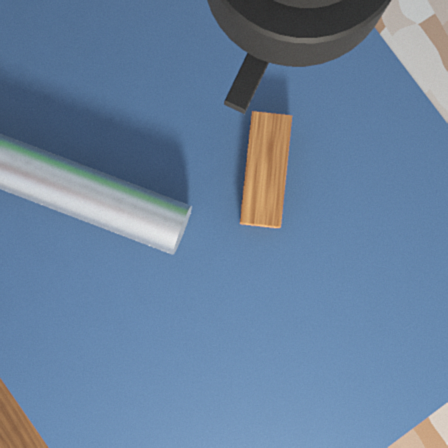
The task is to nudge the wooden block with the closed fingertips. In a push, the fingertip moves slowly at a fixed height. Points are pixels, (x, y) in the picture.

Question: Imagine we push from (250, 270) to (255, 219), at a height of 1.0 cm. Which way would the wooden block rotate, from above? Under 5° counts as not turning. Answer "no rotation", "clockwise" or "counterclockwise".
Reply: no rotation
